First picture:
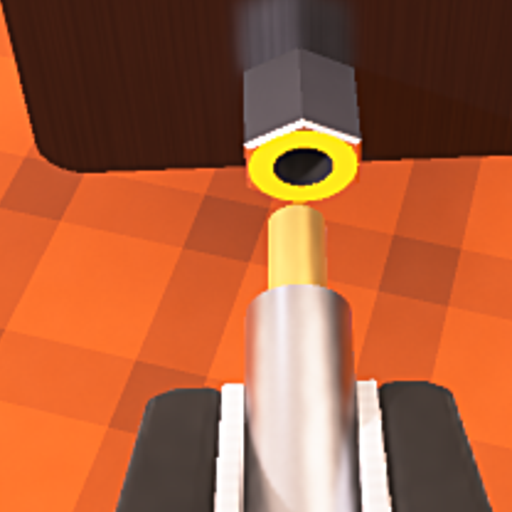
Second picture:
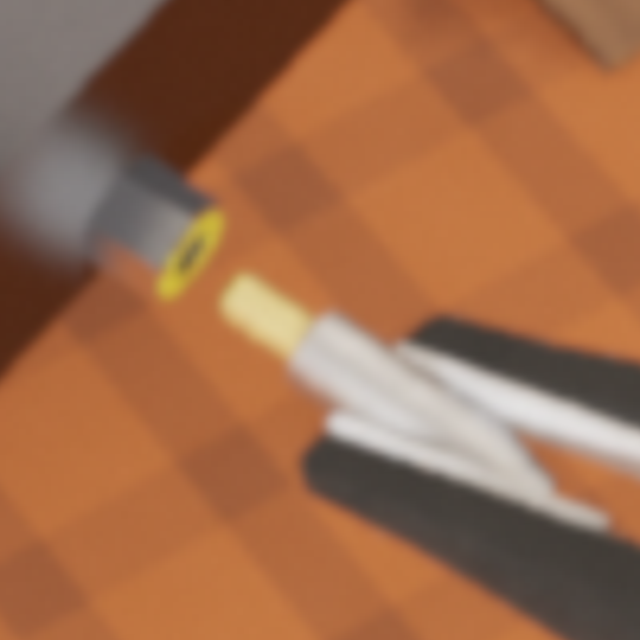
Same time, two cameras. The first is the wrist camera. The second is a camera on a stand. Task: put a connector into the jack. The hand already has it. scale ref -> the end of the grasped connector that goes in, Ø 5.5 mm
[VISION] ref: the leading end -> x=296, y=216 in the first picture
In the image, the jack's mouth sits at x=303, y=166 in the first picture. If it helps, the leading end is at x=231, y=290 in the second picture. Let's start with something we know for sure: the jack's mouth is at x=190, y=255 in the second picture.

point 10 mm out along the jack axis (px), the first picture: x=307, y=249
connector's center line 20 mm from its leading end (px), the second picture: x=380, y=394
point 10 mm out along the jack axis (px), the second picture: x=265, y=304
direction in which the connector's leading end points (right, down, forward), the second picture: [-0.76, -0.53, 0.38]
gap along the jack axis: 6.1 mm
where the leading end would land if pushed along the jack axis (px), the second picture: x=185, y=260
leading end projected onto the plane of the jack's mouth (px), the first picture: x=294, y=167
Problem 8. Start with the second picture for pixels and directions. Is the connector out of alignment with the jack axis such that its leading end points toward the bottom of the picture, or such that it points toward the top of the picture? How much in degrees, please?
1° up
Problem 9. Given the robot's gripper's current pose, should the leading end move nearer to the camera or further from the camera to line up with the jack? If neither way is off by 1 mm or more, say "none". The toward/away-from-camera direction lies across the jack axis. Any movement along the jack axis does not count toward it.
none
